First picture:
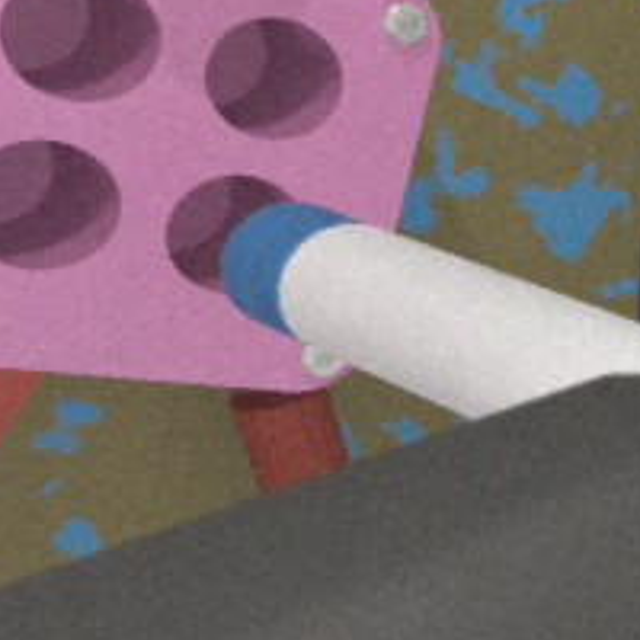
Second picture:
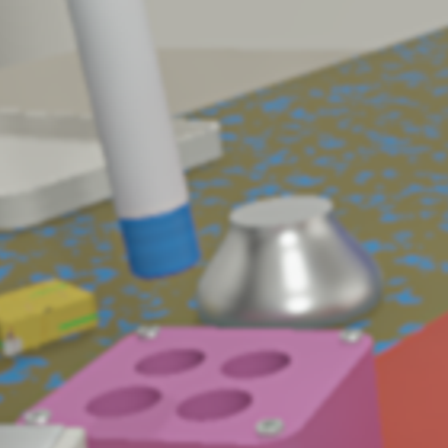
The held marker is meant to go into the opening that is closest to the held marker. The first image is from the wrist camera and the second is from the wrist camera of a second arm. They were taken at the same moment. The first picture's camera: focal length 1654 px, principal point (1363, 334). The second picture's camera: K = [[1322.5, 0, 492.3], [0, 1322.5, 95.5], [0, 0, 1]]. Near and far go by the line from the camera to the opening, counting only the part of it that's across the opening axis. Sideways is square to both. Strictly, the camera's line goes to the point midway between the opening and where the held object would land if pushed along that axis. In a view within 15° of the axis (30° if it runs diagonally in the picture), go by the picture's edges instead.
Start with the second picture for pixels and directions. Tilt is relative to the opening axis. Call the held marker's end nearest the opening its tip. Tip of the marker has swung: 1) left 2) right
2

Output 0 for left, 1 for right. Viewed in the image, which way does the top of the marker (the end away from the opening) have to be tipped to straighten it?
1

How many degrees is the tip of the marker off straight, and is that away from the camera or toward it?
2°, toward the camera

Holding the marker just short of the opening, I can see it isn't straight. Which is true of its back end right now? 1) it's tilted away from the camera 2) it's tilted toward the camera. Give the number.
1

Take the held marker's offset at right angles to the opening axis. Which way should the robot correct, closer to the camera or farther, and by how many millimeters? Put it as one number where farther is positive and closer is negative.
+2.1 mm

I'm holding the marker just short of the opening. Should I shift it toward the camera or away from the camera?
I should shift it away from the camera.

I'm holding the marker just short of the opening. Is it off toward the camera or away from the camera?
It's off toward the camera.

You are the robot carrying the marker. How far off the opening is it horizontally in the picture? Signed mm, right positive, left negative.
+1.9 mm

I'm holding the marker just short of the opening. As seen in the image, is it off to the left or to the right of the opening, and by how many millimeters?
To the right, 1.9 mm

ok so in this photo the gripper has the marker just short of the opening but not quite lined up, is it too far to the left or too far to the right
too far to the right
